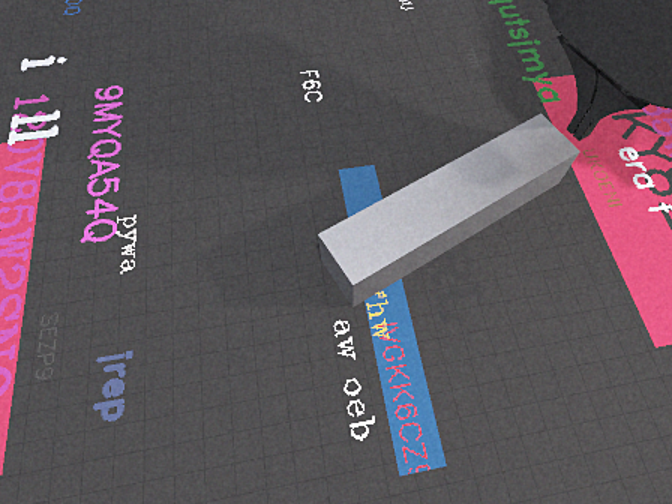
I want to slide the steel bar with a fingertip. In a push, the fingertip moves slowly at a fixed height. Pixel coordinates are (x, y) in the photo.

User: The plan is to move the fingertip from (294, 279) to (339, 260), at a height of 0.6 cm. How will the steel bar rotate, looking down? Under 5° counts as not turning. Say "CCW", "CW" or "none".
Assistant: none
